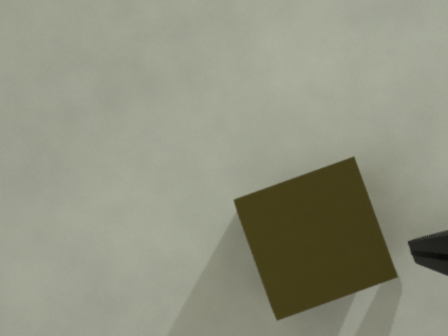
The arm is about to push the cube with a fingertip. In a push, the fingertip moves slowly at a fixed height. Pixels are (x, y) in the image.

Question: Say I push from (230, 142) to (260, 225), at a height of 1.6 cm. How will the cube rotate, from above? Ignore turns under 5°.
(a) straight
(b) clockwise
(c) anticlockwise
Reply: c
